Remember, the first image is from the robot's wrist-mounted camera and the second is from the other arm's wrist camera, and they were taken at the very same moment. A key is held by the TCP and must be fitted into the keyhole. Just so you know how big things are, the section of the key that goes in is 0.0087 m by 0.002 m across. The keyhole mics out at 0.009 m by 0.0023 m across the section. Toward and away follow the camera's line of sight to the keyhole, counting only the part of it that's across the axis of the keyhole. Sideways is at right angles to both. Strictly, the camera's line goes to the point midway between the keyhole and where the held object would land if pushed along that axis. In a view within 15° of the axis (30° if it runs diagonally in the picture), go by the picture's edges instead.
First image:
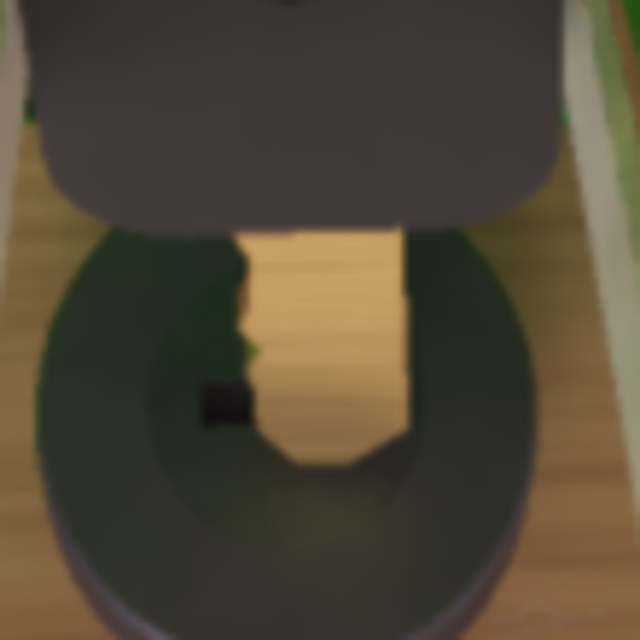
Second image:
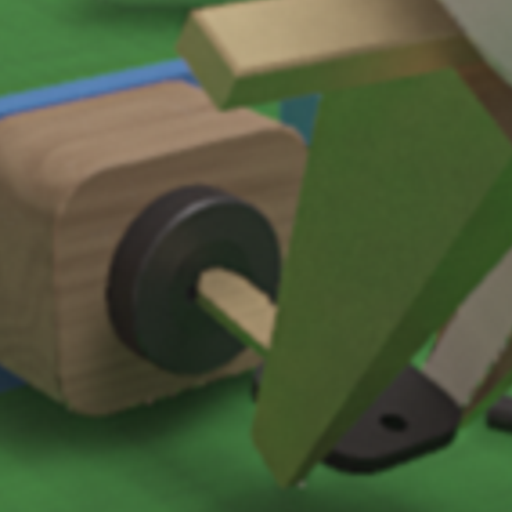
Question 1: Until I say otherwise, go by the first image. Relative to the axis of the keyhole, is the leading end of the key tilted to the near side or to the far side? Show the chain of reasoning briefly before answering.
Leading end at (323, 443)
30 mm back along its center line: (297, 77)
If it were straight, that would be at (330, 226)
The difference has a component of 155.8 px to the far side
At about 22.34 px/mm, that's 155.8 / 22.34 = 7.0 mm
Its back end leans asin(7.0 / 30) = 13° that way, so its leading end points to the near side
=> Near side
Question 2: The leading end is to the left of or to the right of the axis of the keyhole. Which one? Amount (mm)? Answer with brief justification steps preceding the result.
Leading end at (323, 443), keyhole at (286, 400)
Gap along the axis ≈ 2.0 mm
Pushed straight in, it lands at (323, 455)
Its miss has a component of 37.9 px right
Scale that way ≈ 19.21 px/mm
Offset = 37.9 / 19.21 = 2.0 mm
=> 2.0 mm right
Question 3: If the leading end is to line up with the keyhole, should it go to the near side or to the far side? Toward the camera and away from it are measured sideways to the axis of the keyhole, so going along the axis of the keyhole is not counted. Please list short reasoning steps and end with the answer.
The first image: leading end at (323, 443), keyhole at (286, 400)
The second image: leading end at (209, 277), keyhole at (210, 288)
Let g be the gap along the axis, d the offset away from the first image's camera, and s the offset to the right in the first image
s ≈ 2.0 mm
In the first image it looks -2.0 mm out along the axis: 0.3 g + 0.95 d - 0.02 s = -2.0
In the second image it looks -1.0 mm out along the axis: 0.67 g + 0.39 d - 0.63 s = -1.0
Solving: g = 1.9 mm, d = -2.7 mm
=> Far side
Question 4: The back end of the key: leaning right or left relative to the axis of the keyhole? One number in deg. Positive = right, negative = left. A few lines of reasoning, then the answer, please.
Leading end at (323, 443)
30 mm back along its center line: (297, 77)
If it were straight, that would be at (330, 226)
The difference has a component of 35.3 px left
At about 22.86 px/mm, that's 35.3 / 22.86 = 1.5 mm
Its back end leans asin(1.5 / 30) = 3° that way, so its leading end points right
=> -3
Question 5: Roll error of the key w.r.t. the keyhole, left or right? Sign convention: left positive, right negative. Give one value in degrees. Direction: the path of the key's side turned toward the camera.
2
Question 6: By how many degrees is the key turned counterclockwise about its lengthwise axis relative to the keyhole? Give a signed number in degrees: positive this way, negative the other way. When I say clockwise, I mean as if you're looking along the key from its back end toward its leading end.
-2
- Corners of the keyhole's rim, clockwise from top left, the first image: (200, 380), (370, 374), (373, 420), (201, 427)
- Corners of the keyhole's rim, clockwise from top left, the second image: (185, 288), (236, 273), (235, 288), (185, 303)
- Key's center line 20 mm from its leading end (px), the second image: (298, 353)
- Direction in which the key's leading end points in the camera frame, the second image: [-0.65, -0.47, 0.60]
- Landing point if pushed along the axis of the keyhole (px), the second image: (200, 272)
